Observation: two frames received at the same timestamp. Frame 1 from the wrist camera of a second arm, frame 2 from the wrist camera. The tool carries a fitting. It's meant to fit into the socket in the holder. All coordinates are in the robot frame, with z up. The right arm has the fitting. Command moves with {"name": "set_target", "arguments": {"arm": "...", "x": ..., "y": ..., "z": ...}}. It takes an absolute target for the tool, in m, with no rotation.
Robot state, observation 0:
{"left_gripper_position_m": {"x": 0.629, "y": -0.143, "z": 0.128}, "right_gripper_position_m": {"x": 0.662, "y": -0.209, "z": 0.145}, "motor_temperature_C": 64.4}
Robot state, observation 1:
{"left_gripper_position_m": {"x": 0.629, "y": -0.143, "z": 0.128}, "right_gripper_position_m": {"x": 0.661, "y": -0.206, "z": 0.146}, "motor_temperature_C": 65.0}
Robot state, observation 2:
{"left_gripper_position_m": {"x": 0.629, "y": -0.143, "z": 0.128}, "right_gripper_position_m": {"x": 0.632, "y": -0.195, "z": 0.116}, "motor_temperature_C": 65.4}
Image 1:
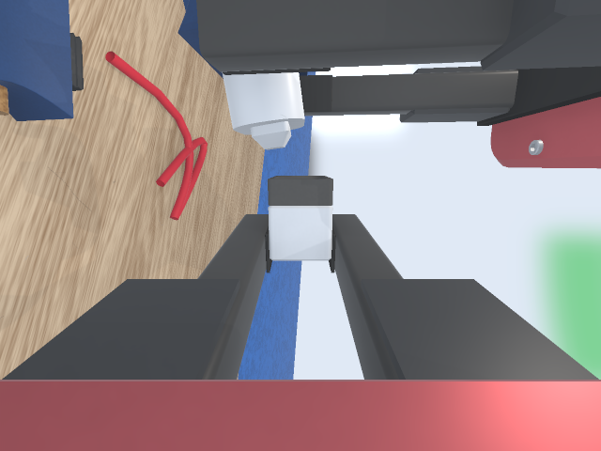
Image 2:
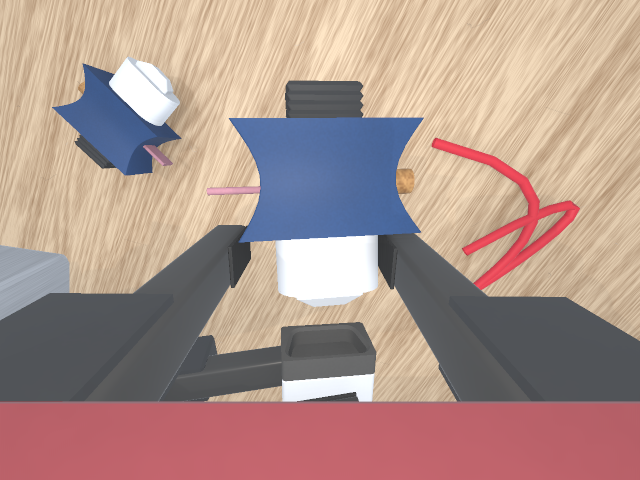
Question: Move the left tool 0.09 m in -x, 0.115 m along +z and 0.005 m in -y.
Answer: {"name": "set_target", "arguments": {"arm": "left", "x": 0.539, "y": -0.148, "z": 0.243}}
